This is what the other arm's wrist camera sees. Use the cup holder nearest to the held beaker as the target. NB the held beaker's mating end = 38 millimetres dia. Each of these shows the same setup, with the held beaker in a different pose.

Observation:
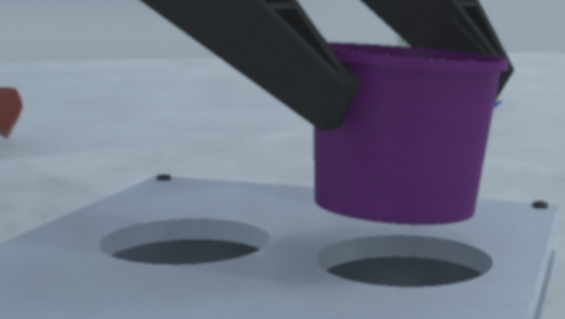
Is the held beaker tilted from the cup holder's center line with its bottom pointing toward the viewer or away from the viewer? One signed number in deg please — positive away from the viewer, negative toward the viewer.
-1.7

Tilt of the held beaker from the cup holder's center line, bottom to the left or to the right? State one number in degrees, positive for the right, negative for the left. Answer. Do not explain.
-3.5

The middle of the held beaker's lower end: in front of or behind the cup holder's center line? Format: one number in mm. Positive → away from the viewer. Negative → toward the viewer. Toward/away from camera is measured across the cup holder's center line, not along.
3.0

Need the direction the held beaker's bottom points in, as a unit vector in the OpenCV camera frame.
[-0.08, 0.96, 0.27]

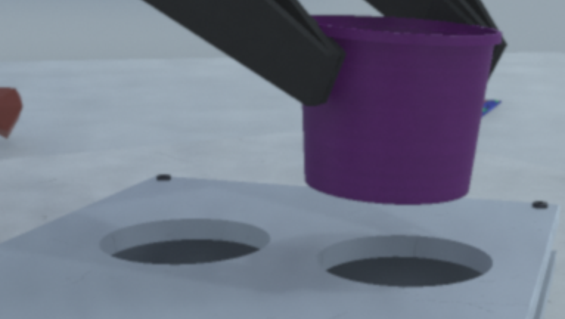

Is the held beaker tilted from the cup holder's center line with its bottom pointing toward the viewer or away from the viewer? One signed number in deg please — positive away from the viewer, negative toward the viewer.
0.9

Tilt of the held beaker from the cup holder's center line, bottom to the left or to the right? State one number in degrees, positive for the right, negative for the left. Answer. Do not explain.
-2.8

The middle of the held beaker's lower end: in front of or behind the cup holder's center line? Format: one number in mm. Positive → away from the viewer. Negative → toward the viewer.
-1.1

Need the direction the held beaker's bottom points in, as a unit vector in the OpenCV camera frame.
[-0.07, 0.95, 0.32]

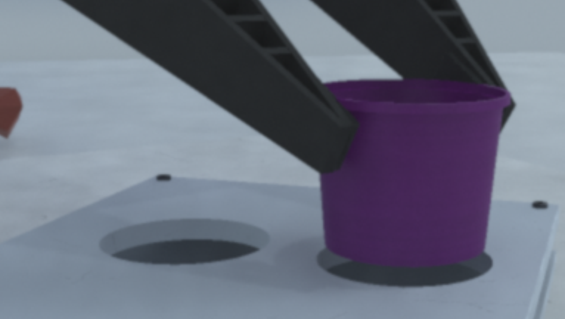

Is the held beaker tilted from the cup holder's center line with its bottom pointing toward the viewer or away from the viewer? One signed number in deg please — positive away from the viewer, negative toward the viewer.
0.0

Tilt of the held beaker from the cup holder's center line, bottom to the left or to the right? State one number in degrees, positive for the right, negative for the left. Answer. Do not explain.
0.0

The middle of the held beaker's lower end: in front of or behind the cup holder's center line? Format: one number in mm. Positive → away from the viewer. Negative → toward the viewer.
0.0

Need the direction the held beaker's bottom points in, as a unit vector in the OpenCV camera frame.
[-0.02, 0.95, 0.30]

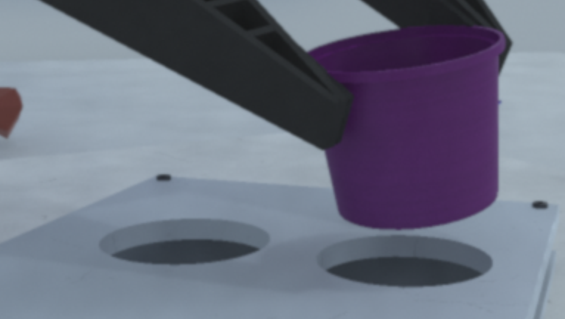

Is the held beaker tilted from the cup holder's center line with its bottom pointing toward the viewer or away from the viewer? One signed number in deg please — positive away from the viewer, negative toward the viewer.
6.9

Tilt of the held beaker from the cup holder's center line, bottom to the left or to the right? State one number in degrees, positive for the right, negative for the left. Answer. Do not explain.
7.6

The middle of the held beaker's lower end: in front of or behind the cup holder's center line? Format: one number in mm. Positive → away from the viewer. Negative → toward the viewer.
2.7

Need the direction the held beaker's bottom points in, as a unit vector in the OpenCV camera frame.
[0.12, 0.91, 0.41]
